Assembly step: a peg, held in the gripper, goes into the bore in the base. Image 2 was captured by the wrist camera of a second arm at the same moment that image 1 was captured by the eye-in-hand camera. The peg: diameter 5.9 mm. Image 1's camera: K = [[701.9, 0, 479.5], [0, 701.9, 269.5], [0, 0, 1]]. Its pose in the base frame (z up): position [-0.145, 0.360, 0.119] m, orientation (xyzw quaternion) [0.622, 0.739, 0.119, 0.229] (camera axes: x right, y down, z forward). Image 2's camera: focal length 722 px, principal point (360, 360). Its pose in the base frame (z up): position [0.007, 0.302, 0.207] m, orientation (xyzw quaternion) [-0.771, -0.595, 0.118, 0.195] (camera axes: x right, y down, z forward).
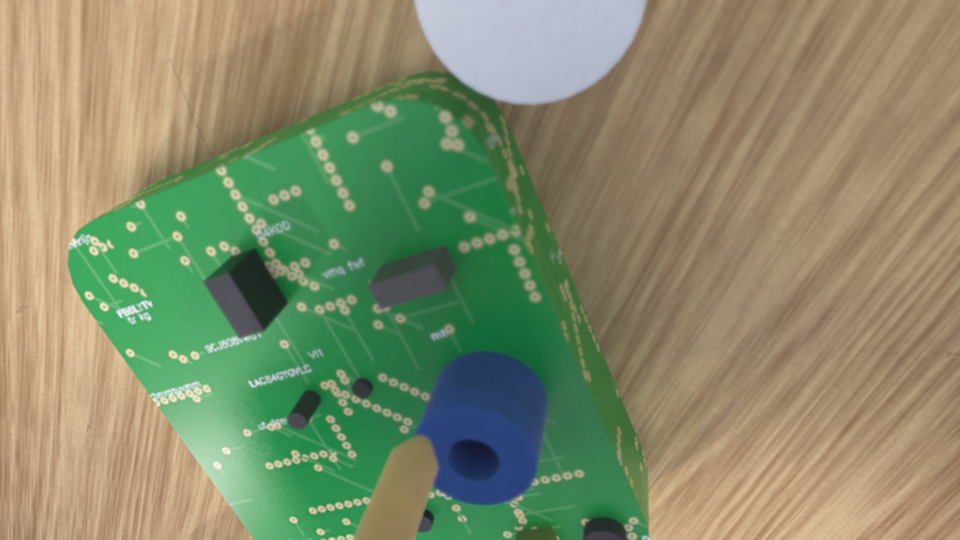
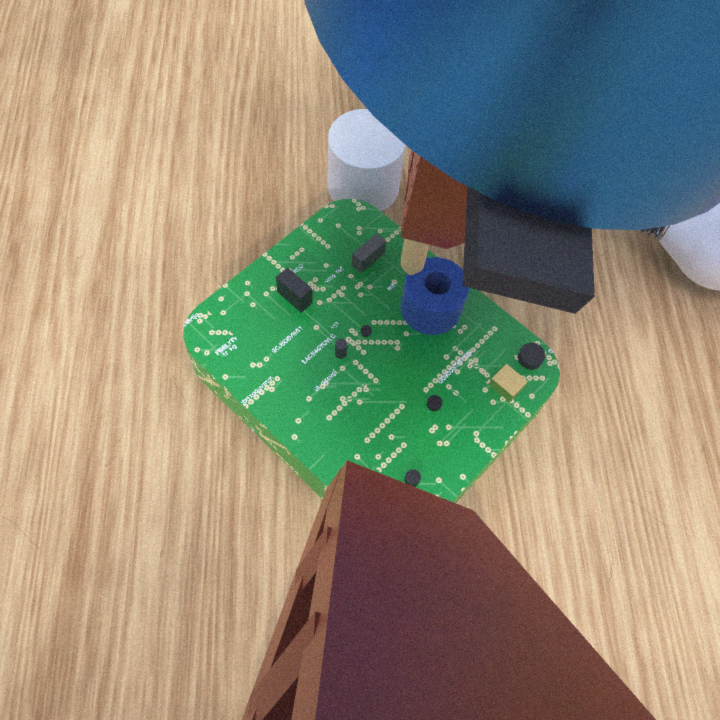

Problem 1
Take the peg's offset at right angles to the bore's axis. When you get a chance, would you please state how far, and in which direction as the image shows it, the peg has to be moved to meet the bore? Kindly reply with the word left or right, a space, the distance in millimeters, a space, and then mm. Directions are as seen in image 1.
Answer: right 6.8 mm

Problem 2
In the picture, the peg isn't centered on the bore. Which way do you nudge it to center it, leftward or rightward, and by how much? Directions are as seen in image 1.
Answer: Rightward, 6.8 mm

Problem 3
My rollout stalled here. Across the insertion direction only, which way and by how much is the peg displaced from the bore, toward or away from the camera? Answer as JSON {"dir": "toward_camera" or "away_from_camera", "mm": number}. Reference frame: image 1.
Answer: {"dir": "toward_camera", "mm": 2.5}

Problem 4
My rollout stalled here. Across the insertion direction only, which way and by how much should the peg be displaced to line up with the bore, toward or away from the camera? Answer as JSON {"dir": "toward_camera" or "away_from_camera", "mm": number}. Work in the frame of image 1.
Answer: {"dir": "away_from_camera", "mm": 2.5}
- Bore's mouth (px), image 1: (473, 460)
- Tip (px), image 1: (421, 442)
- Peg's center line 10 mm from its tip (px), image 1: (397, 504)
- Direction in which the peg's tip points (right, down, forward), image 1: [0.19, -0.46, 0.87]
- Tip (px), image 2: (410, 271)
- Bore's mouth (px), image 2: (437, 283)
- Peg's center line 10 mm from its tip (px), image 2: (415, 247)
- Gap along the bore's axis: 2.7 mm
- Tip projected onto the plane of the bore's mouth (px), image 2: (409, 276)
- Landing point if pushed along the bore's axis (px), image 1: (427, 428)
